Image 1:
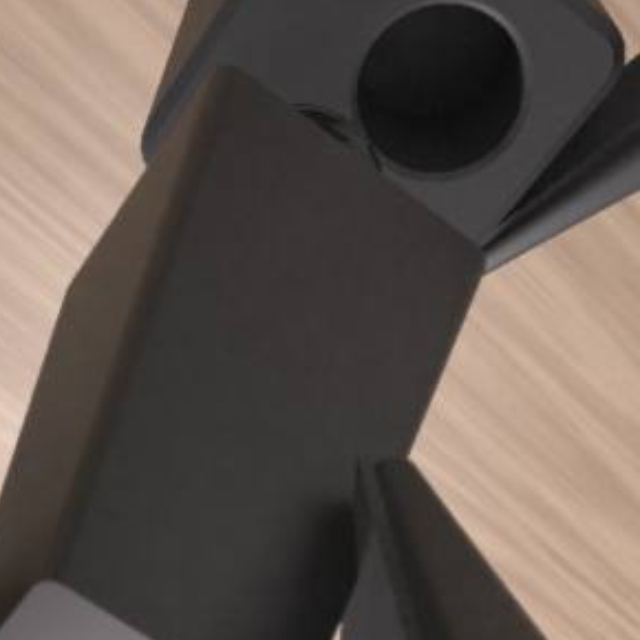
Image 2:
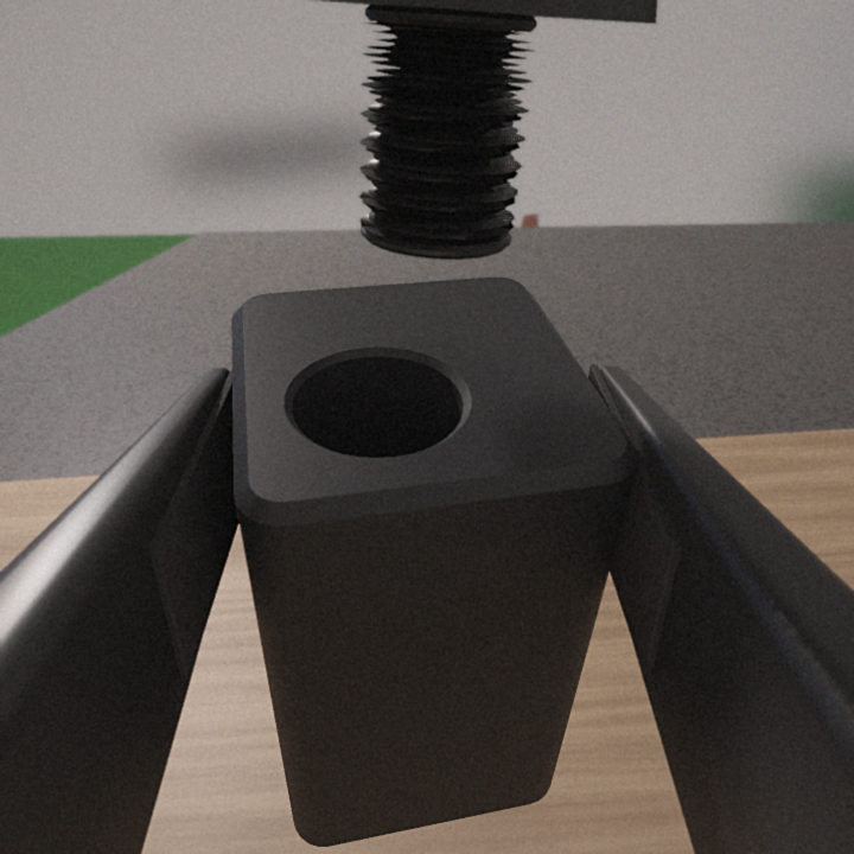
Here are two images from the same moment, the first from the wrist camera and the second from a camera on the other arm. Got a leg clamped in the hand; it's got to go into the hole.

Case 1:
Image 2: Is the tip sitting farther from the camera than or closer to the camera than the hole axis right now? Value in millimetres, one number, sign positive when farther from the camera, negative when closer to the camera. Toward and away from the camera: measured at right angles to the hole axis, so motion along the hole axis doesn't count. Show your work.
Image 2: tip at (435, 238), hole at (378, 397)
Image 1: tip at (303, 180), hole at (440, 93)
Let g be the gap along the axis, d the offset away from image 2's camera, and s the offset to the right in image 2
s ≈ 5.5 mm
In image 2 it looks 16.1 mm out along the axis: 0.81 g + 0.59 d - 0.03 s = 16.1
In image 1 it looks -14.3 mm across the axis (right is positive): -0.89 d - 0.46 s = -14.3
Solving: g = 10.4 mm, d = 13.2 mm
Answer: 13.2
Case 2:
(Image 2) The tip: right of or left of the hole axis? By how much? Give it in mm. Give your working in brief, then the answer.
Tip at (435, 238), hole at (378, 397)
Gap along the axis ≈ 10.5 mm
Pushed straight in, it lands at (432, 327)
Its miss has a component of 52.8 px right
Scale that way ≈ 9.63 px/mm
Offset = 52.8 / 9.63 = 5.5 mm
Answer: right, 5.5 mm
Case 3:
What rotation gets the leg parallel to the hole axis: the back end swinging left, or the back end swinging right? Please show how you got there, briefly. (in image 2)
Tip at (435, 238)
10 mm back along its center line: (442, 134)
If it were straight, that would be at (439, 138)
The difference has a component of 3.8 px right
At about 10.54 px/mm, that's 3.8 / 10.54 = 0.4 mm
Its back end leans asin(0.4 / 10) = 2° that way, so its tip points left
Answer: left
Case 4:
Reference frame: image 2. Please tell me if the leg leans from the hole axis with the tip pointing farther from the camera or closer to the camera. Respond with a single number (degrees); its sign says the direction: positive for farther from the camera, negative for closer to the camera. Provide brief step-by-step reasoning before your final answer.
Tip at (435, 238)
10 mm back along its center line: (442, 134)
If it were straight, that would be at (439, 138)
The difference has a component of 5.2 px farther from the camera
At about 3.3 px/mm, that's 5.2 / 3.3 = 1.6 mm
Its back end leans asin(1.6 / 10) = 9° that way, so its tip points closer to the camera
Answer: -9
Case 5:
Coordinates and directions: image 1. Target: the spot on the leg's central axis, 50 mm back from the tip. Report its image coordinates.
(192, 483)
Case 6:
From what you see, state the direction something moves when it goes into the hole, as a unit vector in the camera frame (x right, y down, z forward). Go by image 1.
[0.08, -0.59, 0.81]
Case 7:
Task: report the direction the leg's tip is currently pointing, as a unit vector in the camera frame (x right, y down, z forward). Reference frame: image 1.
[0.21, -0.64, 0.74]
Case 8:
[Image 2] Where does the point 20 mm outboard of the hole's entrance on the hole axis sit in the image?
(375, 194)
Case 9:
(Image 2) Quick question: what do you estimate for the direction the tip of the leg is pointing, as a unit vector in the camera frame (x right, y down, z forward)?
[-0.06, 0.87, 0.49]
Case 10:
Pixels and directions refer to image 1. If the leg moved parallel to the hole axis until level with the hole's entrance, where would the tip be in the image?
(305, 145)
